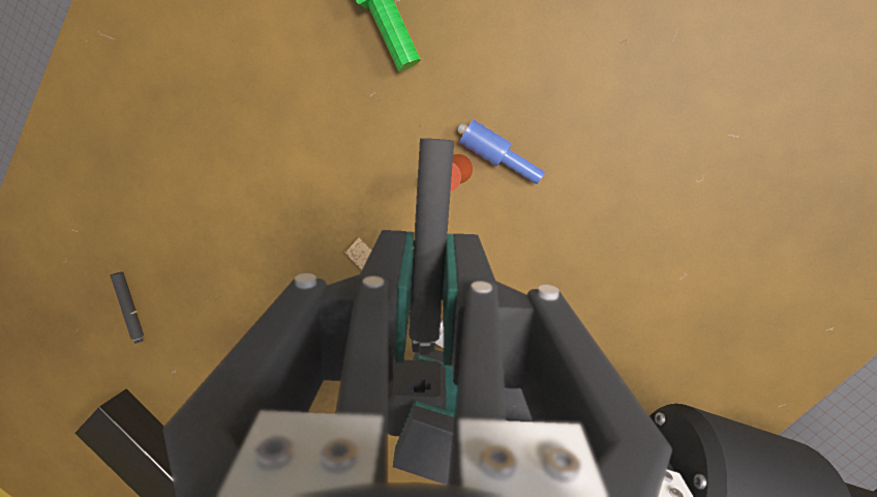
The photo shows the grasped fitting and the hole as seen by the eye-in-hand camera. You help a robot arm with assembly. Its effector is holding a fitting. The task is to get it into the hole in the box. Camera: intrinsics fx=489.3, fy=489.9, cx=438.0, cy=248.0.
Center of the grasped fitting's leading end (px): (422, 350)
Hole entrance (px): (419, 385)
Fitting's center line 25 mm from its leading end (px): (427, 275)
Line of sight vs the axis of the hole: 54°
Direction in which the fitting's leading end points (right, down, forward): [-0.07, 0.97, 0.25]
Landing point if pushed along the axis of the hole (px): (419, 411)
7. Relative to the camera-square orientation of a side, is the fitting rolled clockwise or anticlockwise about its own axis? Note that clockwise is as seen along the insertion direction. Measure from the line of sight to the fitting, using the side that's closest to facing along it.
Anticlockwise
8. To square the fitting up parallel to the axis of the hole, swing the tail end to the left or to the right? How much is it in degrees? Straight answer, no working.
1° left
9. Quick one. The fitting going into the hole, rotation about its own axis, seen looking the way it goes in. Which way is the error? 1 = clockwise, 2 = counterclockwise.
2
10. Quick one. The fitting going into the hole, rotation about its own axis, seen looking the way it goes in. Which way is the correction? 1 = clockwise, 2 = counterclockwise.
1
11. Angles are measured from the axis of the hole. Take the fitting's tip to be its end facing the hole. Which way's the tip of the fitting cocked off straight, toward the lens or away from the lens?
Toward
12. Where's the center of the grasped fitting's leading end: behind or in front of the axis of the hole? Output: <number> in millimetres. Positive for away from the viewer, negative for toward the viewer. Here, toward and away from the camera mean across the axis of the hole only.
-13.9
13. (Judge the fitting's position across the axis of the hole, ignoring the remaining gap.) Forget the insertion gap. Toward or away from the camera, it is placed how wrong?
Too much toward the camera
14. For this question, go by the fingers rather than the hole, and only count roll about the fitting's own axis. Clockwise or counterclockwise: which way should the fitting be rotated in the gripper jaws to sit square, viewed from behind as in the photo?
Clockwise
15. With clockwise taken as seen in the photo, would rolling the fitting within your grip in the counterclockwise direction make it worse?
Yes
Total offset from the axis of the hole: 13.9 mm
